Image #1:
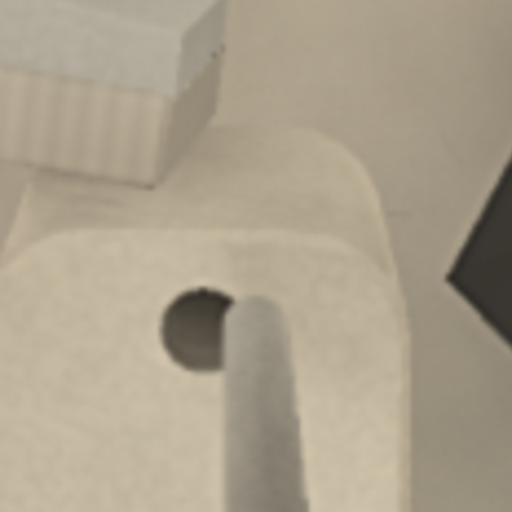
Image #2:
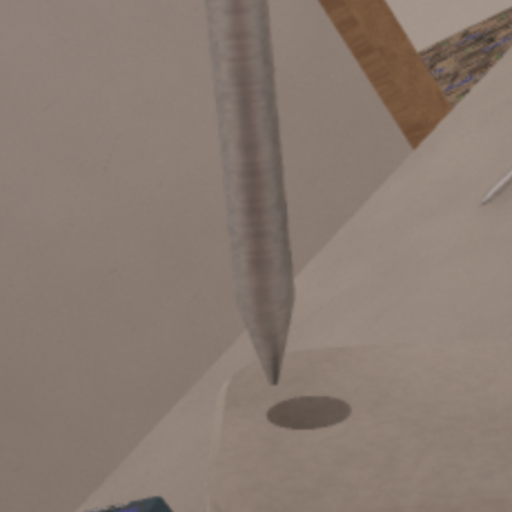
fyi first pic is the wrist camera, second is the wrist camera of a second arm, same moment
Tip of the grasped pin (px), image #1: (254, 300)
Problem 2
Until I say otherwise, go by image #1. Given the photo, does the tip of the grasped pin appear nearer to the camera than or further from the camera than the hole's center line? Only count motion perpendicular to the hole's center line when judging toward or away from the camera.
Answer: Nearer
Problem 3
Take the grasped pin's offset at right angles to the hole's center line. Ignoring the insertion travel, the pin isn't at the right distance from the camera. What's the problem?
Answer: It's too close to the camera.
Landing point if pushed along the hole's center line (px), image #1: (254, 295)
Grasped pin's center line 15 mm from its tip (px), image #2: (252, 169)
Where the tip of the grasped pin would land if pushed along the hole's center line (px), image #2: (274, 396)
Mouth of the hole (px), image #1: (204, 330)
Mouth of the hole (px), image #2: (309, 412)
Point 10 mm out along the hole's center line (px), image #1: (201, 387)
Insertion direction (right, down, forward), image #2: [0.03, 0.98, 0.20]
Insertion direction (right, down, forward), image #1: [0.05, -0.11, 0.99]
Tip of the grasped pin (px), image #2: (273, 383)
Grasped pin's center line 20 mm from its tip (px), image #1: (260, 406)
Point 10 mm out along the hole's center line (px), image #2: (302, 266)
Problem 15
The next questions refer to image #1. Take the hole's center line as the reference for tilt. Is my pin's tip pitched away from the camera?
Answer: Yes.
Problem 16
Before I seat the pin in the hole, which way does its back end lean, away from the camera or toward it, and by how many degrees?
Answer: Toward the camera, by 2.2 degrees.
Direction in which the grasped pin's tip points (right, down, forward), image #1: [0.05, -0.07, 1.00]
